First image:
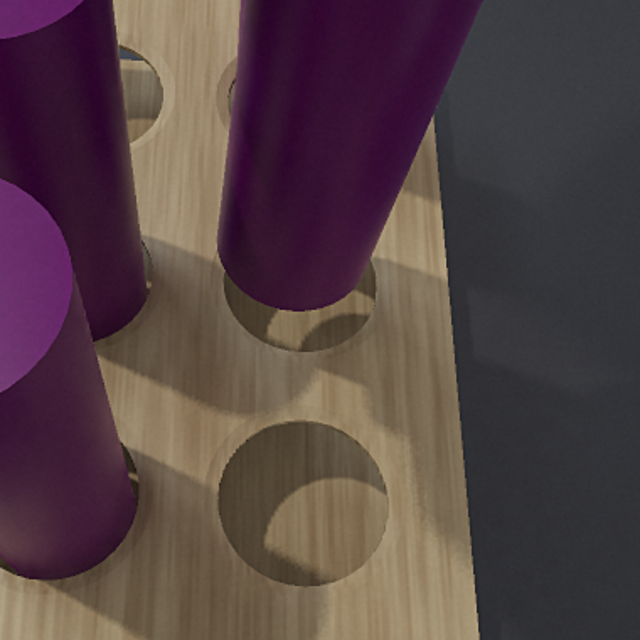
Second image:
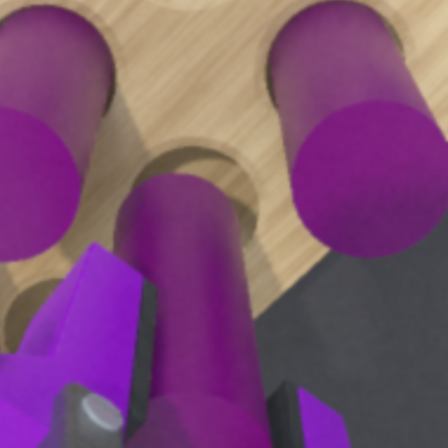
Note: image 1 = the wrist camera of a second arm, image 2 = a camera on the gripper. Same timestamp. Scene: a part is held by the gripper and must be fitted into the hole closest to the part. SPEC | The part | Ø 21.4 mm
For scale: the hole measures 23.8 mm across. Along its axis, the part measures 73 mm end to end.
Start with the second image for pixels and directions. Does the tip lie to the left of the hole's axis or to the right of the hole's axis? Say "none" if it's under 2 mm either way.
left
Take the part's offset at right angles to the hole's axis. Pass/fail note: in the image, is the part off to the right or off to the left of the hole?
Off to the left
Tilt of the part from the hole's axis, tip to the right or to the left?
left
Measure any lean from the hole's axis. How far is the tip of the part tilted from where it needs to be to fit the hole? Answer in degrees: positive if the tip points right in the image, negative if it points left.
-2°
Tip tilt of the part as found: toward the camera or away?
As found, the tip is tilted 2° toward the camera.
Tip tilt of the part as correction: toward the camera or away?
As correction, the tip should be tilted 2° away from the camera.
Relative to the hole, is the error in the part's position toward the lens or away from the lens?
Toward the lens
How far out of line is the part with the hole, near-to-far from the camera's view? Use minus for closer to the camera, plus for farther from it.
-0.6 mm
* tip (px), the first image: (293, 243)
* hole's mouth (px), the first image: (301, 279)
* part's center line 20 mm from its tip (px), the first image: (318, 150)
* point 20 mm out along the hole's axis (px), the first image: (317, 201)
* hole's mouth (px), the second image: (193, 212)
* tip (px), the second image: (176, 232)
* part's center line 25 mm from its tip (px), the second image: (179, 296)
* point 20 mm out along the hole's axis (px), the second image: (191, 254)
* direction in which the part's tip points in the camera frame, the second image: [-0.02, -0.52, 0.86]
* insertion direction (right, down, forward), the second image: [0.01, -0.49, 0.87]
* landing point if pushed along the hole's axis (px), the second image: (178, 208)
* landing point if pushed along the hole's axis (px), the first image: (285, 286)
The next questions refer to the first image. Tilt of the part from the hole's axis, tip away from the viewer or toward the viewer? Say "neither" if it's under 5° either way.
neither
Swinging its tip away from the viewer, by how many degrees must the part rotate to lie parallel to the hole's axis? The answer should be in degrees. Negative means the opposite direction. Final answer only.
1
